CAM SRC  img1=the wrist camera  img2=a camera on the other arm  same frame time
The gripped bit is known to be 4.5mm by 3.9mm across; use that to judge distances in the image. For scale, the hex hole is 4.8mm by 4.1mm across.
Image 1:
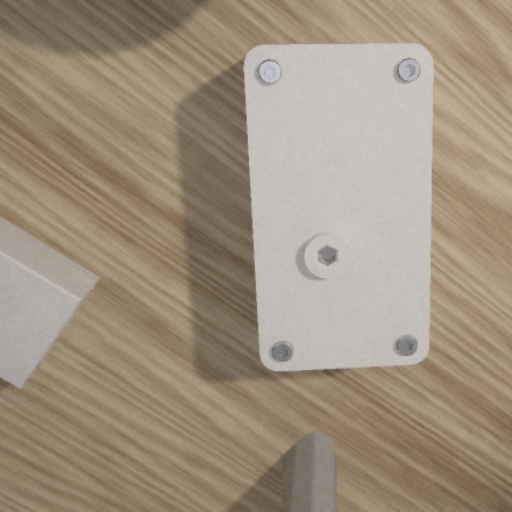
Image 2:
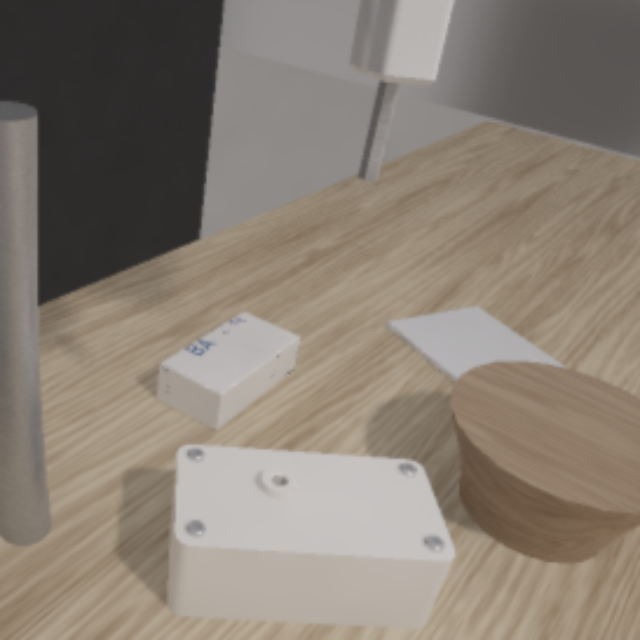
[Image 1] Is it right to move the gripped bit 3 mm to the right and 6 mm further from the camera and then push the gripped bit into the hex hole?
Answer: Yes. It's already straight, so go ahead.
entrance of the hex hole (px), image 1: x=326, y=256
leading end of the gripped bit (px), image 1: x=315, y=447
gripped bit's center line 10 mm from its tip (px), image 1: x=313, y=507
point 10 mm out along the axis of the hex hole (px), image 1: x=328, y=271
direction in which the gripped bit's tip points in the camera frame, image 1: [-0.06, -0.26, 0.96]
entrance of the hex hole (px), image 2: x=279, y=479
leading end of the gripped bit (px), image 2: x=367, y=179
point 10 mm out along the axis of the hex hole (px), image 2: x=285, y=452
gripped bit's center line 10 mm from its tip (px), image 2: x=378, y=132
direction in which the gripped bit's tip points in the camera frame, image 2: [-0.11, 0.83, 0.55]
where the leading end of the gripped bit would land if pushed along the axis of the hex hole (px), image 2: x=299, y=472
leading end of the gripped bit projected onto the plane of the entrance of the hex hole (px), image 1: x=310, y=231
